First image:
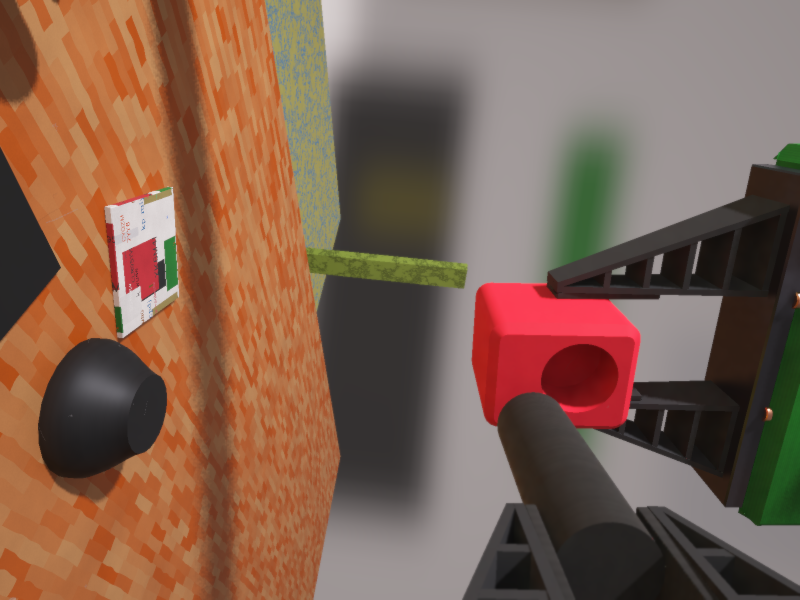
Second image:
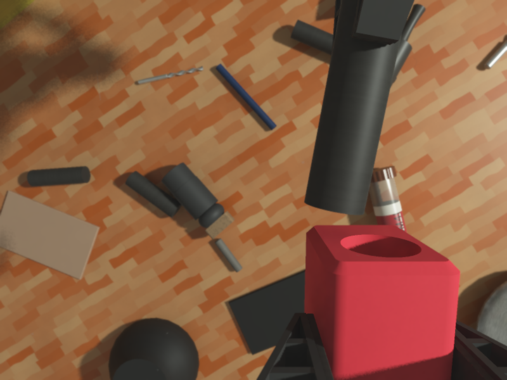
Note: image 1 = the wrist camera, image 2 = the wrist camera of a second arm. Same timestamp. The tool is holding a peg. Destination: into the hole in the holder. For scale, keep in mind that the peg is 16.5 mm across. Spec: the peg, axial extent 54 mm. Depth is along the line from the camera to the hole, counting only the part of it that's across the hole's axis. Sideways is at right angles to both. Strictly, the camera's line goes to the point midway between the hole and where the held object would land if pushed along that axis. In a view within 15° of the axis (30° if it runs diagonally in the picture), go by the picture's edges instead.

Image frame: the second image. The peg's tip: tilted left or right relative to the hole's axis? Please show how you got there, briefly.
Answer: Tip at (333, 207)
30 mm back along its center line: (355, 98)
If it were straight, that would be at (337, 96)
The difference has a component of 17.7 px right
At about 3.87 px/mm, that's 17.7 / 3.87 = 4.6 mm
Its back end leans asin(4.6 / 30) = 9° that way, so its tip points left
Final answer: Left
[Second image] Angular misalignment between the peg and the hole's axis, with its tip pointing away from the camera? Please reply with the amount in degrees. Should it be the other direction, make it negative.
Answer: -3
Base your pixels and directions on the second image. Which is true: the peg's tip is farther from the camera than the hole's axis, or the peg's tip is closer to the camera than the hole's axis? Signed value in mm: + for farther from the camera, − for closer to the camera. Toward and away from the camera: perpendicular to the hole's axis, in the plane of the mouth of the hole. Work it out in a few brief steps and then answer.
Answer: The second image: tip at (333, 207), hole at (379, 244)
The first image: tip at (531, 424), hole at (579, 378)
Let g be the gap along the axis, d the offset away from the second image's camera, and s the offset to the right in the second image
s ≈ -12.0 mm
In the second image it looks 9.1 mm out along the axis: 0.96 g + 0.28 d + 0.02 s = 9.1
In the first image it looks 4.3 mm out along the axis: 0.53 g - 0.65 d - 0.55 s = 4.3
Solving: g = 7.0 mm, d = 9.3 mm
Final answer: +9.3
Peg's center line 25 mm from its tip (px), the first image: (557, 475)
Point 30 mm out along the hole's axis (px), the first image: (622, 450)
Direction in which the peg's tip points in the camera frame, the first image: [0.02, -0.18, 0.98]
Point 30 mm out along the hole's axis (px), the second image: (386, 121)
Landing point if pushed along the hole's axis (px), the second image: (332, 231)
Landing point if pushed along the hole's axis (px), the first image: (526, 409)
